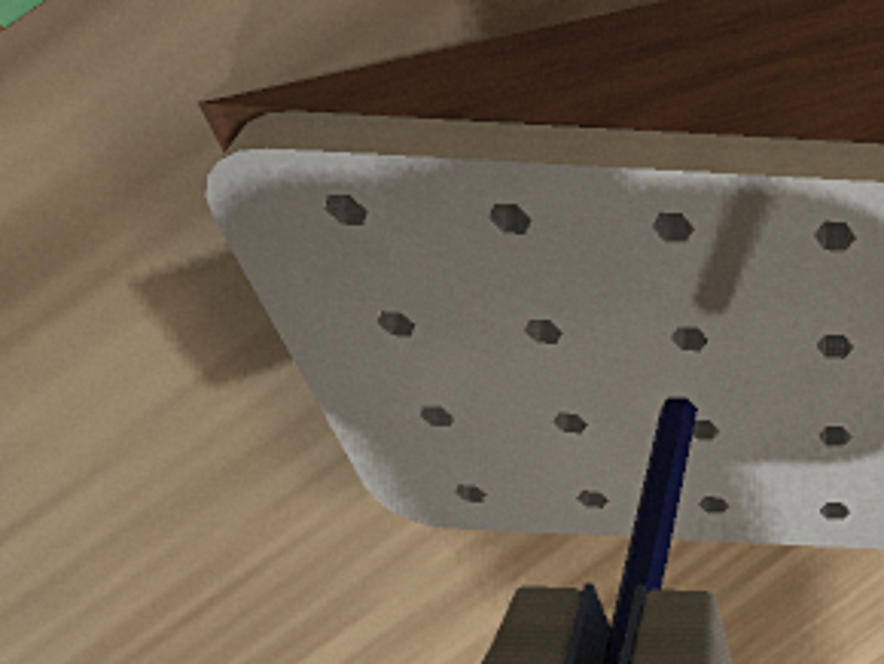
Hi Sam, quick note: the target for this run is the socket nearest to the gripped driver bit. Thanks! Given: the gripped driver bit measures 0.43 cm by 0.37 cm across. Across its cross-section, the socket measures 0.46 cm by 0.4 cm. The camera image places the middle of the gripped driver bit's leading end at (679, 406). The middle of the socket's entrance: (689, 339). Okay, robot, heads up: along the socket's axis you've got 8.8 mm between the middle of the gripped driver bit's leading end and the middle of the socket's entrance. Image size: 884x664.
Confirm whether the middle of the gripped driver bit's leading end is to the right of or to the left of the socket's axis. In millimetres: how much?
right, 0.6 mm
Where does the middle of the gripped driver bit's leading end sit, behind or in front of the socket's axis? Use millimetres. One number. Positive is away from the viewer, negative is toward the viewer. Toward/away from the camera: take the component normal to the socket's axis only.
2.3
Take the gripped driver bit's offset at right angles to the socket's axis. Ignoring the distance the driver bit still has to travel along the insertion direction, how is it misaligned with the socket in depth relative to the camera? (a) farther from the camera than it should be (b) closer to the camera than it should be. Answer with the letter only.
a
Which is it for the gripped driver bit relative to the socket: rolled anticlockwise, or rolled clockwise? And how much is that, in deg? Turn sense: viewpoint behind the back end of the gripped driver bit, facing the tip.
Hard to tell from this view: somewhere between 21.0° clockwise and 8.0° anticlockwise. I'd look again from closer, or from another side.
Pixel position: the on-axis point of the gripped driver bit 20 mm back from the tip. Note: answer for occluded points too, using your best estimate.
(648, 549)
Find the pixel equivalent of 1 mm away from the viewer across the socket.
5.8
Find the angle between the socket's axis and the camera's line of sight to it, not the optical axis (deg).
46.1°
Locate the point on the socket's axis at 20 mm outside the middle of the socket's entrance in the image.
(660, 469)
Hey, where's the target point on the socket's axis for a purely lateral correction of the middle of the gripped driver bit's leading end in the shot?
(677, 392)
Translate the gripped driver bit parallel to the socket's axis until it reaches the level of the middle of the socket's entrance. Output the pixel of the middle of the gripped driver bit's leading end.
(691, 353)
